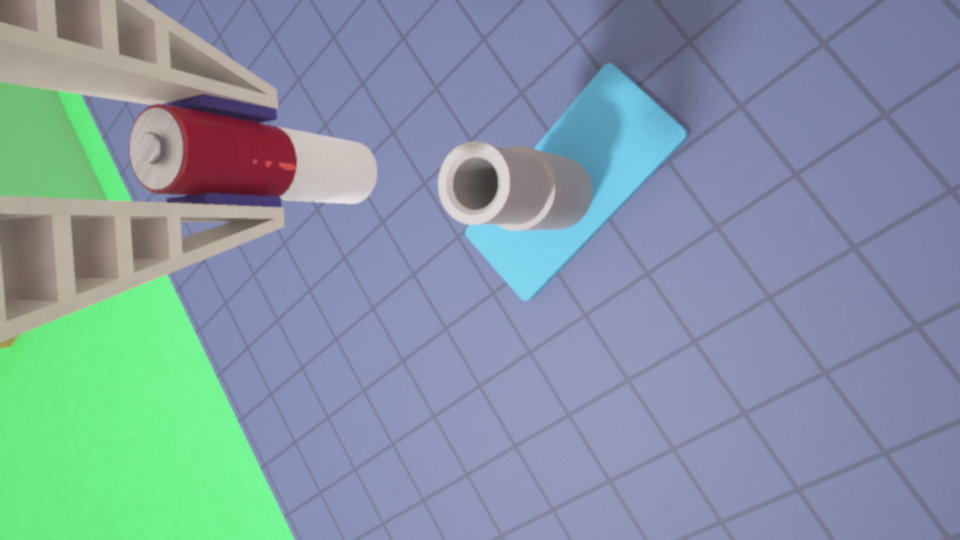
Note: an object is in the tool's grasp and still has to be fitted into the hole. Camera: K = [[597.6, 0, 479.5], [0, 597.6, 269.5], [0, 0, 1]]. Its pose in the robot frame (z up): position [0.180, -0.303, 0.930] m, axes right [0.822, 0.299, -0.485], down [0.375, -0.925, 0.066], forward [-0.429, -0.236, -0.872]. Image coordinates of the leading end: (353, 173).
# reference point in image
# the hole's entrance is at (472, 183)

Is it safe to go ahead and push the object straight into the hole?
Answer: No. Swing the object's back end 3° further from the camera, pivoting on its leading end. Shift the object 0.0009 m toward the top of the picture and 0.0084 m nearer to the camera. Then slide it straight in.
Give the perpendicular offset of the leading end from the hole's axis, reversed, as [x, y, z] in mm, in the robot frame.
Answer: [8.0, 2.7, 0.0]
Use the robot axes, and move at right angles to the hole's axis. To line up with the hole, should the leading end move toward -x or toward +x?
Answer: +x
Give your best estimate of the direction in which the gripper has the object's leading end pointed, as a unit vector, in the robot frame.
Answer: [-0.04, -0.02, -1.00]
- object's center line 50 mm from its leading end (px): (155, 148)
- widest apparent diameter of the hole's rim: 54 px
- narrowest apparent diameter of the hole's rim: 46 px
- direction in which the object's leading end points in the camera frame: [0.44, -0.07, 0.89]
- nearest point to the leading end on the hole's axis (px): (381, 172)
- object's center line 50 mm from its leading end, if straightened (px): (146, 149)
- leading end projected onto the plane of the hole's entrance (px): (447, 183)
